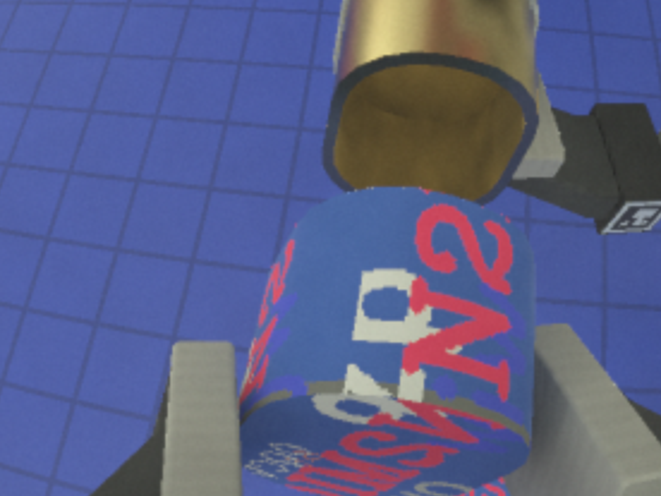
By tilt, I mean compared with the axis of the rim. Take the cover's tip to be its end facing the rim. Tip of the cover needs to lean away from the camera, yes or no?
No
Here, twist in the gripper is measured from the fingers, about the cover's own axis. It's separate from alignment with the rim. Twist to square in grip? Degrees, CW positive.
-12°
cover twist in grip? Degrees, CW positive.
+12°
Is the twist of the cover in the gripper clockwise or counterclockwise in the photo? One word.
clockwise
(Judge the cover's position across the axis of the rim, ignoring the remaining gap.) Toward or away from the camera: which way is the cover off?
Away from the camera
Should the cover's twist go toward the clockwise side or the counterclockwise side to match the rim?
counterclockwise
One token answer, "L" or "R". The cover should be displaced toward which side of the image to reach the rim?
R
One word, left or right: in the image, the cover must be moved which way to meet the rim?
right
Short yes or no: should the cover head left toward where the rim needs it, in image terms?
No
